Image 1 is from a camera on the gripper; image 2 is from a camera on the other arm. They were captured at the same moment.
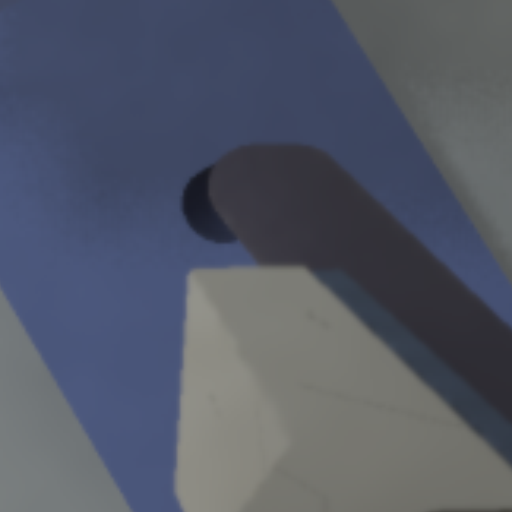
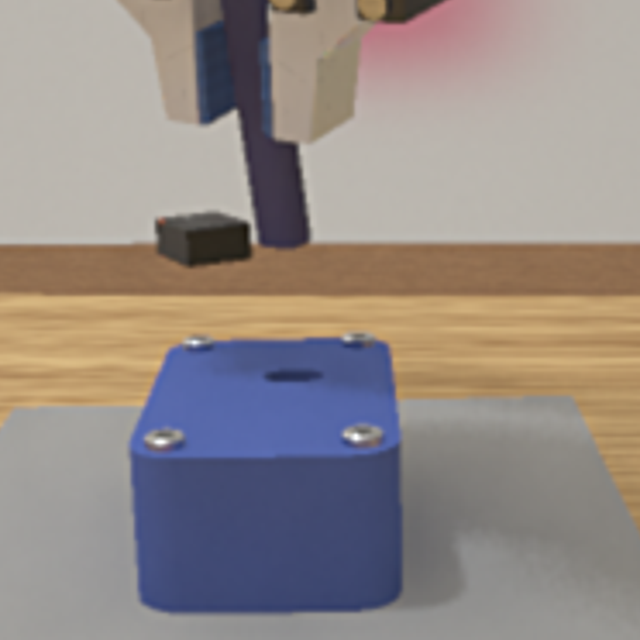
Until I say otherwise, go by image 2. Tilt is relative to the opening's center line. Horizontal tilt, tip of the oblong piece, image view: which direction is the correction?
Left

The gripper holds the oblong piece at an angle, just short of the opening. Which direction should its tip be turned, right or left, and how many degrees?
Left, 6 degrees

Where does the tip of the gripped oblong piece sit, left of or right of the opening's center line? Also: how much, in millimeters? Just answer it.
Left, 0.6 mm

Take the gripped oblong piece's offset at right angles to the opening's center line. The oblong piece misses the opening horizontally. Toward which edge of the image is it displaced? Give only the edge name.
left

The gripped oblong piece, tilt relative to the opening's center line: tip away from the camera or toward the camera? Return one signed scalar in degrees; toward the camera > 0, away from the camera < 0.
-10

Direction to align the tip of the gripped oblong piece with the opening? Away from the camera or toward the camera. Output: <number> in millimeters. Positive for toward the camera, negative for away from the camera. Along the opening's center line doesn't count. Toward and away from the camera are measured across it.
8.3

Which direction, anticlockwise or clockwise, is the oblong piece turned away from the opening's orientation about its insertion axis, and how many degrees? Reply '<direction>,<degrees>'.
clockwise,30

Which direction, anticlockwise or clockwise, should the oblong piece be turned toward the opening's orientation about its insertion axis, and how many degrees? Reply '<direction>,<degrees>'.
anticlockwise,30

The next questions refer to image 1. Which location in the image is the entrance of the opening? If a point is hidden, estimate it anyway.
[236, 196]

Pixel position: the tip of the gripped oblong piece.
[273, 183]

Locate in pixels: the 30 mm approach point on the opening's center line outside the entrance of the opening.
[413, 324]

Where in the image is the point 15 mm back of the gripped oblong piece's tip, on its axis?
[376, 297]

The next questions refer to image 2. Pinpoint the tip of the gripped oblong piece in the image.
[284, 242]

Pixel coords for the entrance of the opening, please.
[293, 375]

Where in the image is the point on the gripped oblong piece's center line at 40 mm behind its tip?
[249, 8]

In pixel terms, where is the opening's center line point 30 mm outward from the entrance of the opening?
[287, 195]

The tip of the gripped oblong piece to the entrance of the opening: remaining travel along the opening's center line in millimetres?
20.8 mm

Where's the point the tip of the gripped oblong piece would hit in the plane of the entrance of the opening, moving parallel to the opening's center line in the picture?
[289, 362]

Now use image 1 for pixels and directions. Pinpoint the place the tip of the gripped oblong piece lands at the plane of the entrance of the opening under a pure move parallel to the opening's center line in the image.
[177, 122]

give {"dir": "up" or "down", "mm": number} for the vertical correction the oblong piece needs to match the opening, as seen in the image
{"dir": "down", "mm": 6.6}

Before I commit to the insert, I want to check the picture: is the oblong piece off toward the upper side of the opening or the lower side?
It's off toward the upper side in the picture.

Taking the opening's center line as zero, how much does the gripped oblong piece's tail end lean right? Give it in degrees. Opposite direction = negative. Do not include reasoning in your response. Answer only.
1

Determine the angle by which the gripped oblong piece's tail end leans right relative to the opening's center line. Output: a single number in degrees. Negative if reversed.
1
